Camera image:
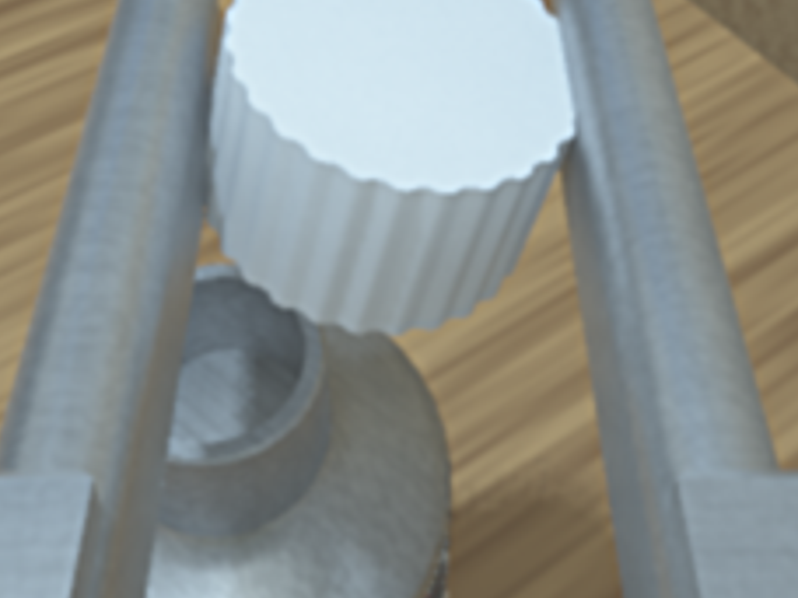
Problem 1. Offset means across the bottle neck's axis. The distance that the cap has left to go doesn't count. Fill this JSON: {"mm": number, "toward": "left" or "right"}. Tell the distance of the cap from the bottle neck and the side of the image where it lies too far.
{"mm": 18.6, "toward": "right"}

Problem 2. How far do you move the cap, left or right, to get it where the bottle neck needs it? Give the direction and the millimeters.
18.6 mm left

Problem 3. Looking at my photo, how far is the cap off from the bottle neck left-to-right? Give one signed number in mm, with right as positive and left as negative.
+18.6 mm

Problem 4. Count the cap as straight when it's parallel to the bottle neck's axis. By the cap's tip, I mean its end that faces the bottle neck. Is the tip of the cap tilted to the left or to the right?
The tip is tilted to the left.

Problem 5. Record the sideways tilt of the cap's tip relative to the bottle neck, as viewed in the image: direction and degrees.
Left, 12°

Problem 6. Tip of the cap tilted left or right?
Left

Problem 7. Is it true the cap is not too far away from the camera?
Yes
